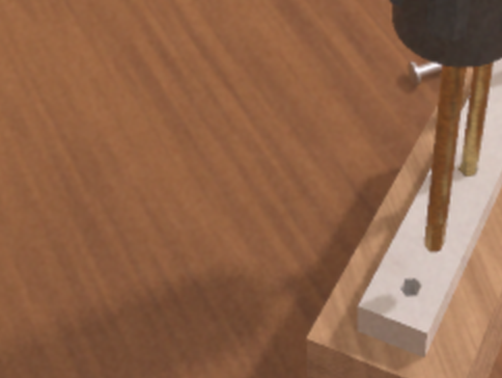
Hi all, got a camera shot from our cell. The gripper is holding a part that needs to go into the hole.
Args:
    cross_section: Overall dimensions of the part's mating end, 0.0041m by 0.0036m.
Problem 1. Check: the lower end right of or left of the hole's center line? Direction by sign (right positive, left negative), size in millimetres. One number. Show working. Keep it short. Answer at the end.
Lower end at [434, 244], hole at [410, 286]
Gap along the axis ≈ 14.6 mm
Pushed straight in, it lands at [429, 284]
Its miss has a component of 18.6 px right
Scale that way ≈ 4.82 px/mm
Offset = 18.6 / 4.82 = 3.9 mm
Final answer: +3.9
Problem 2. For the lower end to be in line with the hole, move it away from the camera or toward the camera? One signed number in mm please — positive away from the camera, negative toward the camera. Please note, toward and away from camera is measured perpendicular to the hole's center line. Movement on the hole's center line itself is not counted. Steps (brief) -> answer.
Lower end at [434, 244], hole at [410, 286]
Gap along the axis ≈ 14.6 mm
Pushed straight in, it lands at [429, 284]
Its miss has a component of 3.9 px away from the camera
Scale that way ≈ 4.46 px/mm
Offset = 3.9 / 4.46 = 0.9 mm
Final answer: -0.9
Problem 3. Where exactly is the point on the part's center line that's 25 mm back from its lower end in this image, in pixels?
[442, 168]
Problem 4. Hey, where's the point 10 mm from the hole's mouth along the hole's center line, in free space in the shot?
[413, 260]
